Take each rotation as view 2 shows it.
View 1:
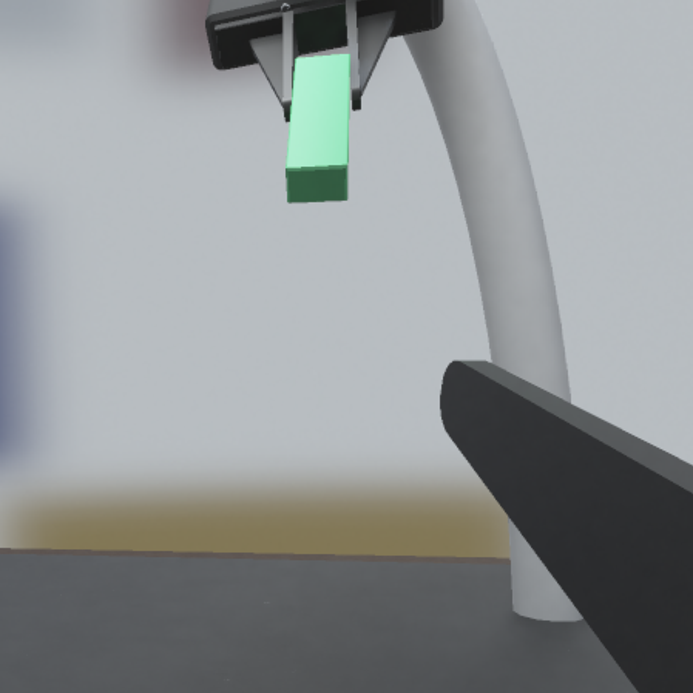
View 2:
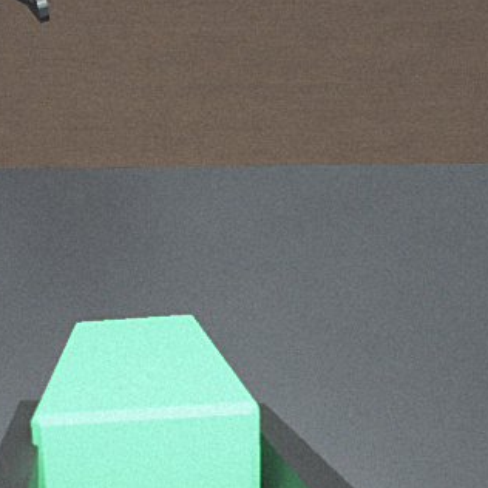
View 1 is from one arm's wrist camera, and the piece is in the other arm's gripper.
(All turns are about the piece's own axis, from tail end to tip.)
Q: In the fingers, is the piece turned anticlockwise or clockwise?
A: Anticlockwise
